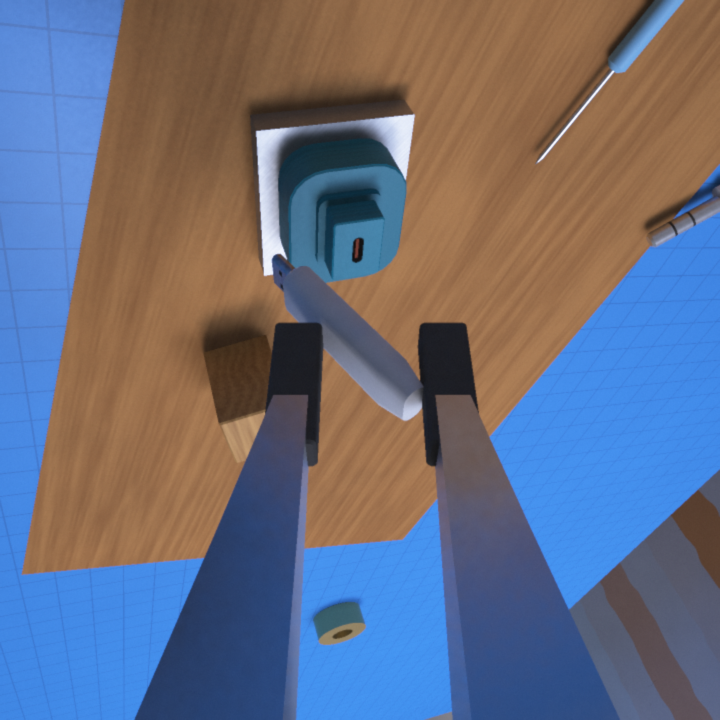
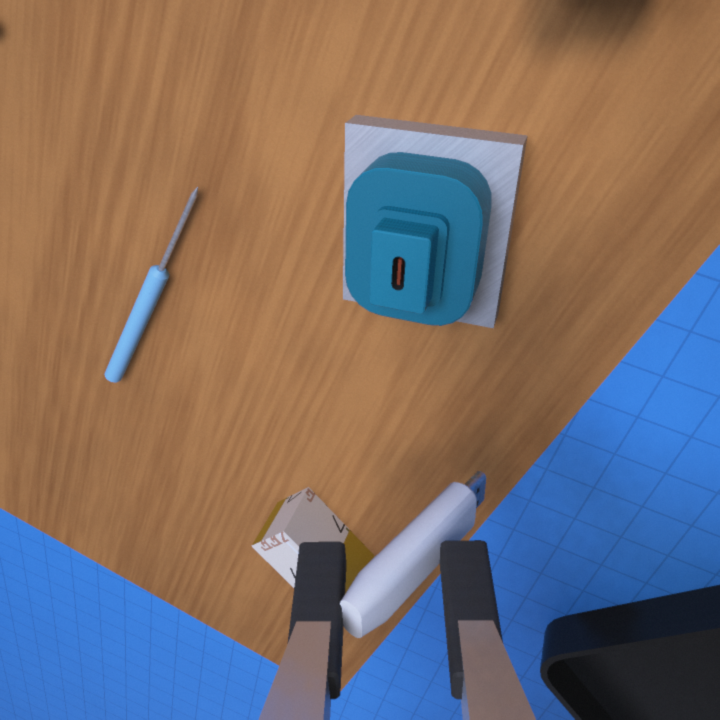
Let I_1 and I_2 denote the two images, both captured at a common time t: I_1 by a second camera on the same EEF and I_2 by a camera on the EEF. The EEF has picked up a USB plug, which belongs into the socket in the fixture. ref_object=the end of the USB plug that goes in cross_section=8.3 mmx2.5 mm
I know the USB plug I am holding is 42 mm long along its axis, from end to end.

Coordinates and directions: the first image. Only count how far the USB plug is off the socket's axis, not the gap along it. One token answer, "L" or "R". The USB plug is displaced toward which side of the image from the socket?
L

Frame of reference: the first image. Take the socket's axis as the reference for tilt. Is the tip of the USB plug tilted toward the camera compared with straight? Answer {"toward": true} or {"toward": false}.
{"toward": true}

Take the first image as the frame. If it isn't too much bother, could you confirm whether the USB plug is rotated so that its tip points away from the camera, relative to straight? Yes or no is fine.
No

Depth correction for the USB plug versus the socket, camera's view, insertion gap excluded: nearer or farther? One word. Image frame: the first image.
farther

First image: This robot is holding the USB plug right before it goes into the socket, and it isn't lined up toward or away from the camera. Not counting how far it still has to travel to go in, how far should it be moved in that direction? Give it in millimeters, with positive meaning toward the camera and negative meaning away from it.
-36.1 mm

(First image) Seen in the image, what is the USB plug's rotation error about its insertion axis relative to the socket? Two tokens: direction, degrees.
anticlockwise 4

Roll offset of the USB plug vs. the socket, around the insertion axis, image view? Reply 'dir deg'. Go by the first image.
ccw 4

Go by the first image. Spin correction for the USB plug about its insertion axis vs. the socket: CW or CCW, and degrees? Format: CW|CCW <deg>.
CW 4

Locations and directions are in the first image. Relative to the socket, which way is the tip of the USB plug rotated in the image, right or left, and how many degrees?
Left, 20 degrees
